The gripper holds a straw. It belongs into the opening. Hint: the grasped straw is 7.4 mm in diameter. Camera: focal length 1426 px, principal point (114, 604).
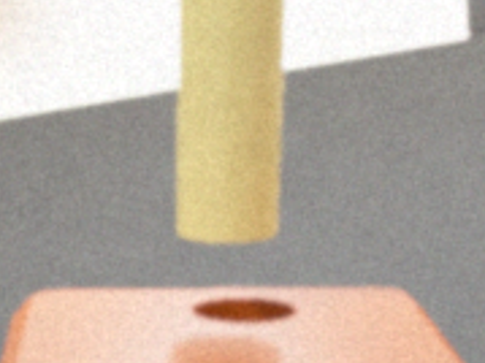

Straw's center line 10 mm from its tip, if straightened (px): (230, 90)
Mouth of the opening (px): (244, 310)
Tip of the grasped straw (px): (226, 232)
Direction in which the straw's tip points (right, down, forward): [0.01, 0.90, 0.43]
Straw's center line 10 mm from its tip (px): (230, 90)
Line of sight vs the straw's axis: 78.9°
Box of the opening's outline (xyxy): [191, 297, 297, 323]
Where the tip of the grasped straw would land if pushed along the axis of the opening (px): (224, 311)
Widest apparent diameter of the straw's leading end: 100 px
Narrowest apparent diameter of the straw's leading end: 20 px
